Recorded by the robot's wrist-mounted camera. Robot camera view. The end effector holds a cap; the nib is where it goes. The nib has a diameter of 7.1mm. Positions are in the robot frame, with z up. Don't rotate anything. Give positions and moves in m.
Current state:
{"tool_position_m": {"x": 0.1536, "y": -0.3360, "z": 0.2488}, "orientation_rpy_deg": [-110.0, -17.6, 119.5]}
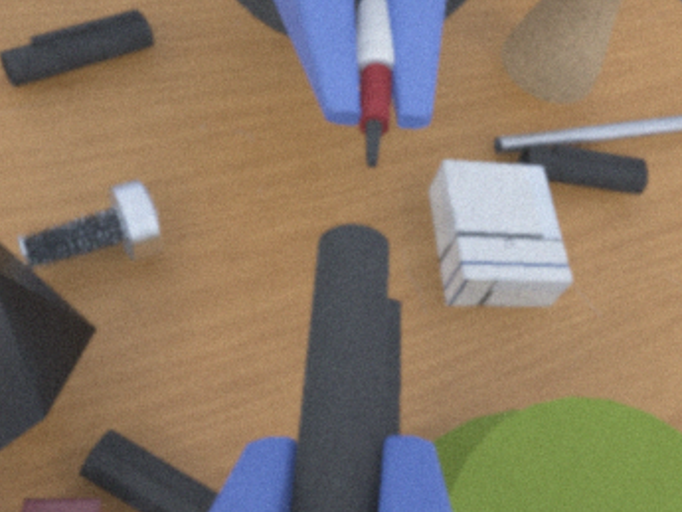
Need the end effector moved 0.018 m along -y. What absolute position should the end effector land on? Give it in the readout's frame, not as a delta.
{"x": 0.1536, "y": -0.3540, "z": 0.2488}
